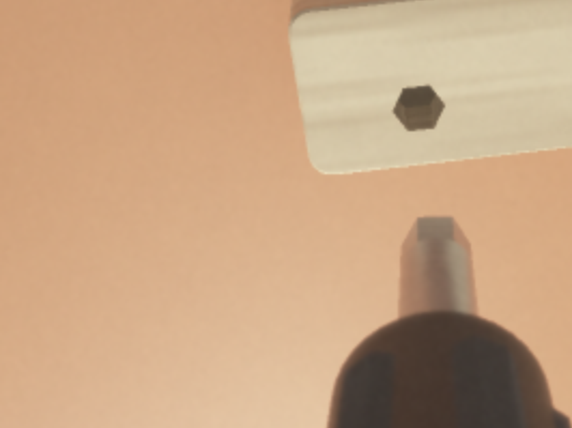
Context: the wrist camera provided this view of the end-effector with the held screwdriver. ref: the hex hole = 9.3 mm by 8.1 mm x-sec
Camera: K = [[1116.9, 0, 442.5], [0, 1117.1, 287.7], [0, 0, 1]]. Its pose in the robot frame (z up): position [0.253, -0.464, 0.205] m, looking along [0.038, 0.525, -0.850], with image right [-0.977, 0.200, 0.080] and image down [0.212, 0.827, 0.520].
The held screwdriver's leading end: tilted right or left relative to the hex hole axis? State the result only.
right
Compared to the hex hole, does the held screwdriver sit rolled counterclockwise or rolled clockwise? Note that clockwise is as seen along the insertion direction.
clockwise
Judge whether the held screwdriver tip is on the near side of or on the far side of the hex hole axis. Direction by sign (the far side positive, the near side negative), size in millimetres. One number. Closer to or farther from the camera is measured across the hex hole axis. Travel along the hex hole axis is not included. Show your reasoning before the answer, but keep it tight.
Leading end at (435, 243), hex hole at (418, 108)
Gap along the axis ≈ 54.8 mm
Pushed straight in, it lands at (412, 87)
Its miss has a component of 21.9 px to the near side
Scale that way ≈ 5.48 px/mm
Offset = 21.9 / 5.48 = 4.0 mm
So: -4.0
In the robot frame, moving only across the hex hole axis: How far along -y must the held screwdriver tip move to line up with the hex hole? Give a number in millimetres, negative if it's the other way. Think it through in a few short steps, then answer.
Move right ≈ 0.6 mm, along [-1.00, 0.07, 0.00]
Move to the far side ≈ 4.0 mm, along [0.07, 1.00, 0.00]
y: 0.6 × 0.07 + 4.0 × 1.0 = 4.0 mm
So: -4.0
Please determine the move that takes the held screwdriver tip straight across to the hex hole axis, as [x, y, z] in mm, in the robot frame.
[-0.3, 4.0, 0.0]
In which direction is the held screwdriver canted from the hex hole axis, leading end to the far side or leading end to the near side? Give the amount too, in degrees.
far side, 9°
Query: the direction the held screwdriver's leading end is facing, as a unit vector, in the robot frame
[-0.03, 0.16, -0.99]
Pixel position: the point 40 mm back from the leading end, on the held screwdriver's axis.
(440, 388)
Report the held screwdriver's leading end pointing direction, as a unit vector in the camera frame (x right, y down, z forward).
[-0.02, -0.38, 0.92]
